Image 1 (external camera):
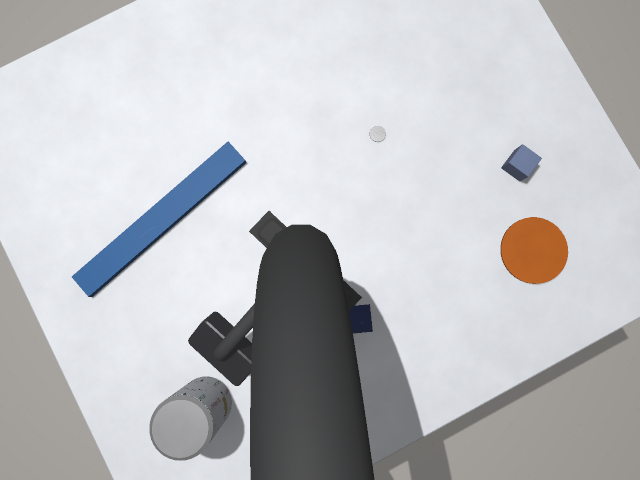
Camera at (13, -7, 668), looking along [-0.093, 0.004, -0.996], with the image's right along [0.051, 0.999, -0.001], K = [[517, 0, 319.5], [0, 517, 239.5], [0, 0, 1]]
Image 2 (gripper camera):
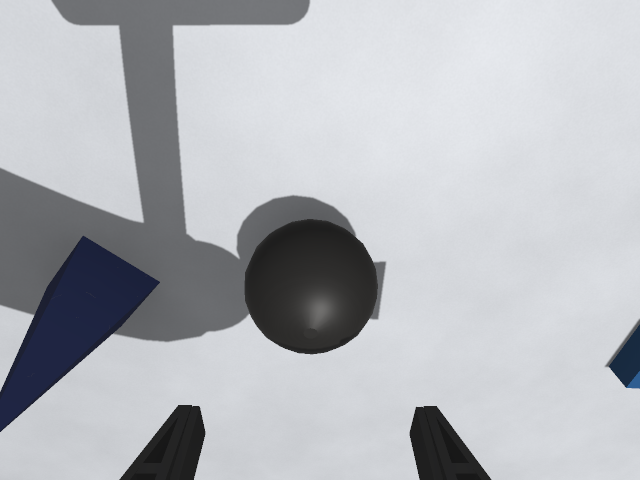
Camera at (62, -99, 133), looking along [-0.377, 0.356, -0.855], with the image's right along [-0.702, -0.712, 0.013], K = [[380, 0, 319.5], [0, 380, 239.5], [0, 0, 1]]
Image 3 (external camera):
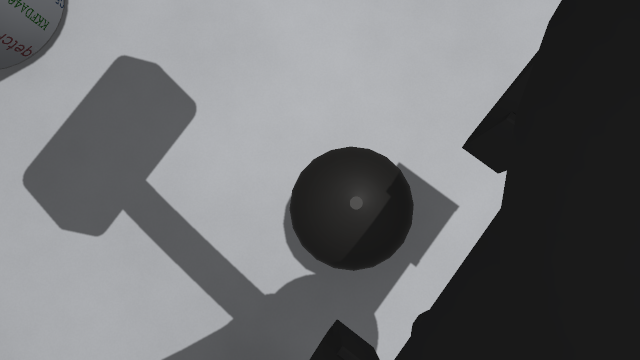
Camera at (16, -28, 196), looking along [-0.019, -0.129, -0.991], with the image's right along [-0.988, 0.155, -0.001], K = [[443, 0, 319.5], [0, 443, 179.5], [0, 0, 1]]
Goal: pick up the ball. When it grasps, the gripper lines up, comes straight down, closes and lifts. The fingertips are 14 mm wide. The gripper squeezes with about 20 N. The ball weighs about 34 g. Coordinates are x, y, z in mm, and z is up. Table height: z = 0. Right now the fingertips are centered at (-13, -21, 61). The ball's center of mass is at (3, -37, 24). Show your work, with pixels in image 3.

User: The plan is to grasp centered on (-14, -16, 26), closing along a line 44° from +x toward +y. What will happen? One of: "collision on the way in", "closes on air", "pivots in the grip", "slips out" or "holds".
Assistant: Open fingertips: (354, 325) and (453, 188)
Their height above the table: 26 mm
Way in: clear.
The fingers overlap it by 10 mm from their tips.
They meet a corner or a slope.
That's too steep for friction to hold.
Answer: slips out
